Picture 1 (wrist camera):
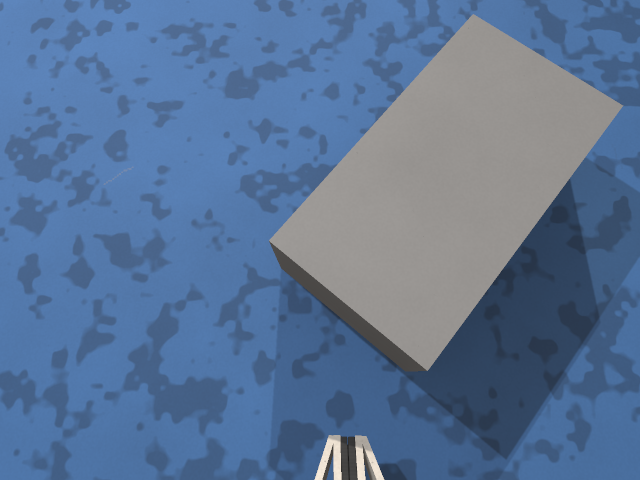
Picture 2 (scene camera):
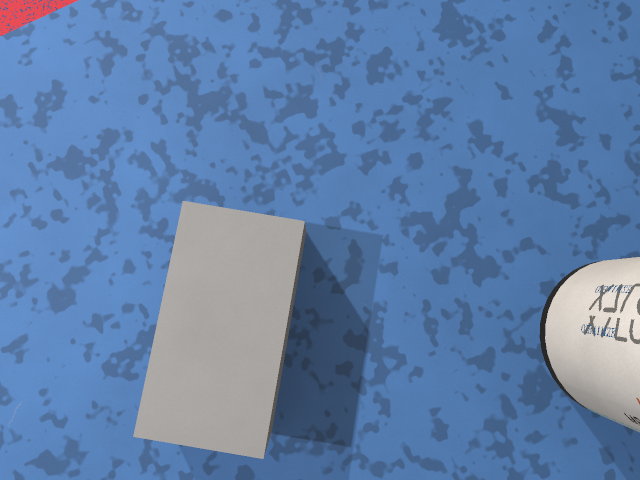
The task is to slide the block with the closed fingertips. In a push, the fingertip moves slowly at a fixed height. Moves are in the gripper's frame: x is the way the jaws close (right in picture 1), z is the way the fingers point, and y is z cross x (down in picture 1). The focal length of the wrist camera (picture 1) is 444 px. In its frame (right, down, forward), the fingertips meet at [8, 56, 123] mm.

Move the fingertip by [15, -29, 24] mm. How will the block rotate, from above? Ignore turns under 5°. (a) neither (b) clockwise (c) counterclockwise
a
